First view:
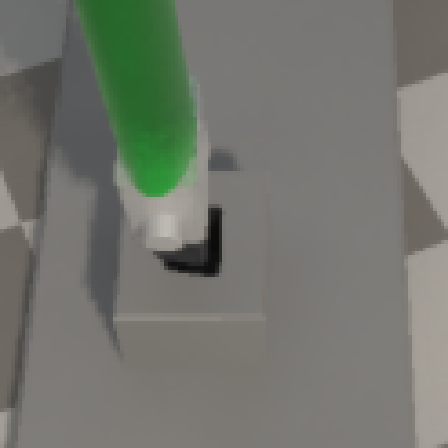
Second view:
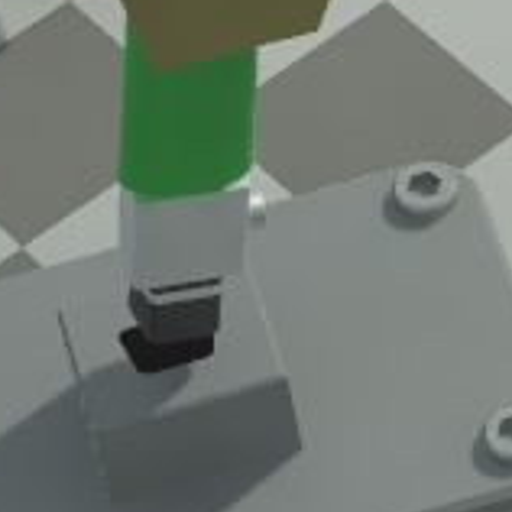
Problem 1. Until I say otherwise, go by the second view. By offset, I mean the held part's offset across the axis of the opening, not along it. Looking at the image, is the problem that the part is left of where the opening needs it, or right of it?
It's right of it.
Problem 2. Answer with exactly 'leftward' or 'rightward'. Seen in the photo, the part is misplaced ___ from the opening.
rightward
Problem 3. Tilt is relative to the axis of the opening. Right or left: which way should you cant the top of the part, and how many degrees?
Left, 11 degrees
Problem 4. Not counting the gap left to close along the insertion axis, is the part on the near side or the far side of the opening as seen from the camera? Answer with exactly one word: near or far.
near
